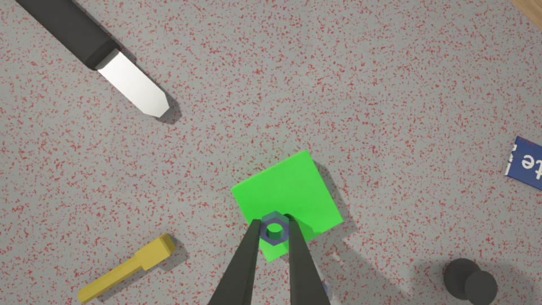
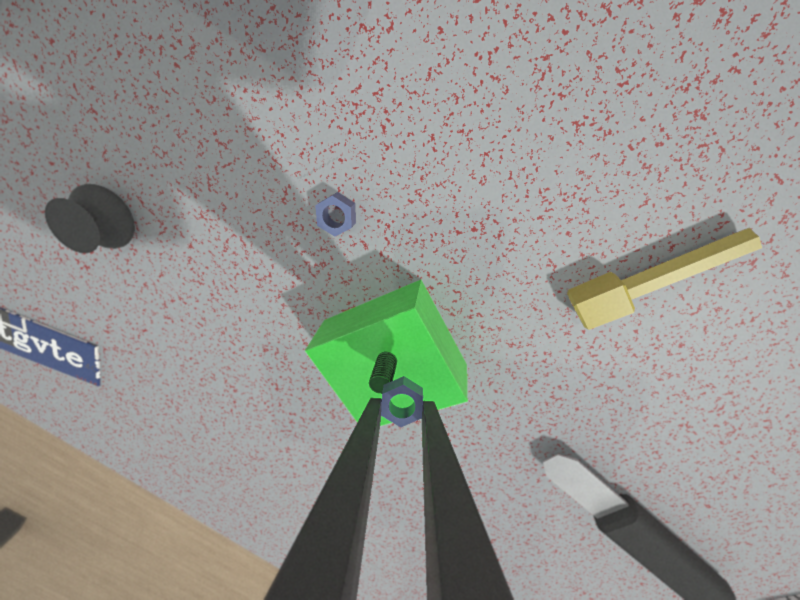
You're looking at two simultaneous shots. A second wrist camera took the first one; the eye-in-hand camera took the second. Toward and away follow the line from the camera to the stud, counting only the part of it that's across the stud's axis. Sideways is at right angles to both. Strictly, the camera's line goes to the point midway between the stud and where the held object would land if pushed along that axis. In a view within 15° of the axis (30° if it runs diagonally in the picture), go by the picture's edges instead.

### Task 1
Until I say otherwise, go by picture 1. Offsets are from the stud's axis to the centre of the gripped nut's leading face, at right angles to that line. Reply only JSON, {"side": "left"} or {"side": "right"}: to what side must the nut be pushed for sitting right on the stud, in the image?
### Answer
{"side": "right"}
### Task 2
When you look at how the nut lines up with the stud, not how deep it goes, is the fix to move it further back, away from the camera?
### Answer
Yes
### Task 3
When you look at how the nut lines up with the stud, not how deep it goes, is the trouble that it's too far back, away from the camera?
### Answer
No
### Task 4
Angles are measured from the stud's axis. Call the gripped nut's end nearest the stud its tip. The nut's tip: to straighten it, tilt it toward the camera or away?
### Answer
Away, by 10.8°.
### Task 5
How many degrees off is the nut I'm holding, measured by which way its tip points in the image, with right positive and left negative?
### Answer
12.8°
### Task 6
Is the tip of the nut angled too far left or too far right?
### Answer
Too far right
